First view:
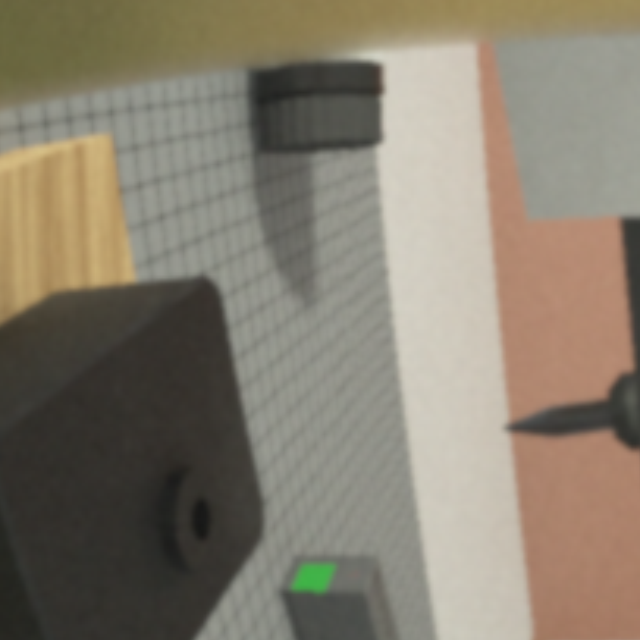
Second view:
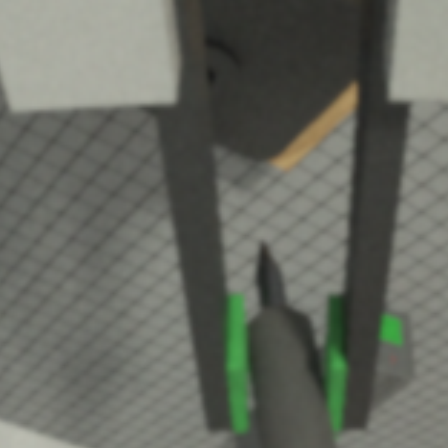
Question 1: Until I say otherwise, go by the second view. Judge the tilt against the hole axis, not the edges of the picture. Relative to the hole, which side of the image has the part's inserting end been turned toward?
Left

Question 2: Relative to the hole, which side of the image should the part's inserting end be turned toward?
Right

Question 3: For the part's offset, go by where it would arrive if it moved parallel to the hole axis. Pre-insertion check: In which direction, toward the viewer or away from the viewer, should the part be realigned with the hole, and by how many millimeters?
Away from the viewer, 2.3 mm

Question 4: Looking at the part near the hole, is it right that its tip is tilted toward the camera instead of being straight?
Yes

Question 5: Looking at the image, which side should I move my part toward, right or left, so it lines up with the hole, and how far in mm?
Left, 11.5 mm

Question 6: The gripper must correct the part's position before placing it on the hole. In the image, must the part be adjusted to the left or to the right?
To the left
